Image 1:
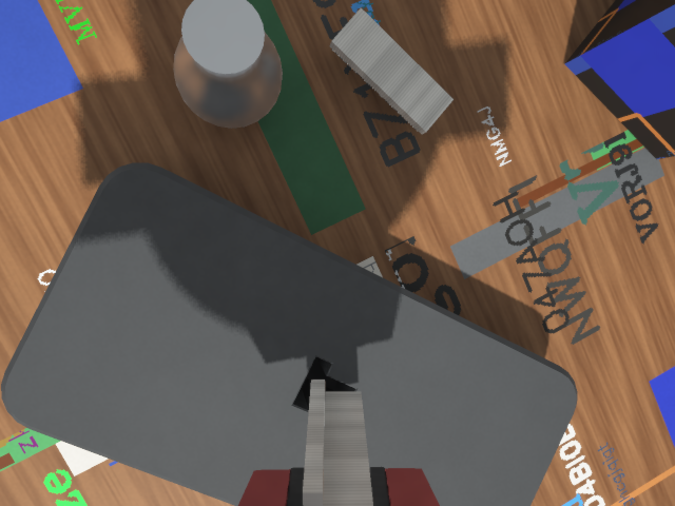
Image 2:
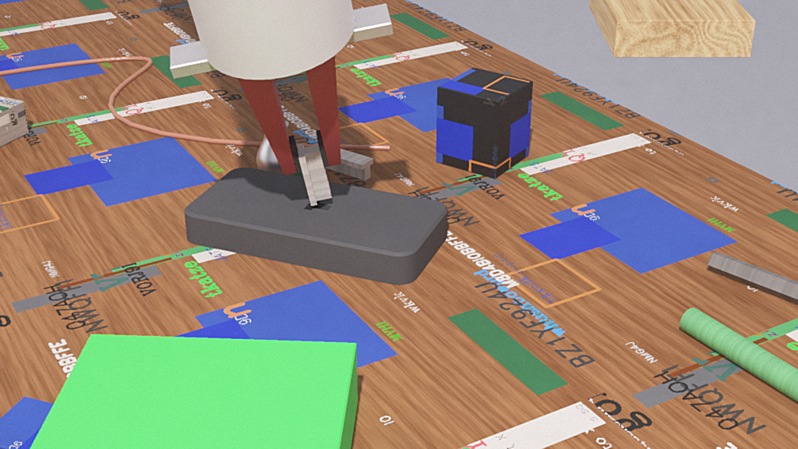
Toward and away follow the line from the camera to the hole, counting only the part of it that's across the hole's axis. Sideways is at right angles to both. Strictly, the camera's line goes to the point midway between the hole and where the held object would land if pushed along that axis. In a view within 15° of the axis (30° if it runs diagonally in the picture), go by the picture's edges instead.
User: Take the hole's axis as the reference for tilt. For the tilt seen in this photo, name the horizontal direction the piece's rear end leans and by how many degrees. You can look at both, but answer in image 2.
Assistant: Left, 9°
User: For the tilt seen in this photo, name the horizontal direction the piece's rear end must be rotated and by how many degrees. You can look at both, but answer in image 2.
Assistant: Right, 9°
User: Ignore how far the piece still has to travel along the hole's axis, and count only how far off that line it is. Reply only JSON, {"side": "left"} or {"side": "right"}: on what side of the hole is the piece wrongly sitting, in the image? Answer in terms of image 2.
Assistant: {"side": "right"}
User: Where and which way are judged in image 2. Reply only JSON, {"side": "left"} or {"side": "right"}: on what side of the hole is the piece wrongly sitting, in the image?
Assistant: {"side": "right"}
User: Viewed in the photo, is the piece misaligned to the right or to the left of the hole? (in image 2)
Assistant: Right
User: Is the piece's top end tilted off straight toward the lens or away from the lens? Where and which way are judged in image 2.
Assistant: Toward the lens, 15 degrees.
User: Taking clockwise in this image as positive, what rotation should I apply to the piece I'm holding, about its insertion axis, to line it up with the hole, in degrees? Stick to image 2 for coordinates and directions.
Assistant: +29°
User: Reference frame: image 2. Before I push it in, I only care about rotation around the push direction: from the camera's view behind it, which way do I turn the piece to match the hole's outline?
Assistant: Clockwise
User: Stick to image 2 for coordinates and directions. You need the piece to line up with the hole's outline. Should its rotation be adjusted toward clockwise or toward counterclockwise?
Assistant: It should be adjusted toward clockwise.
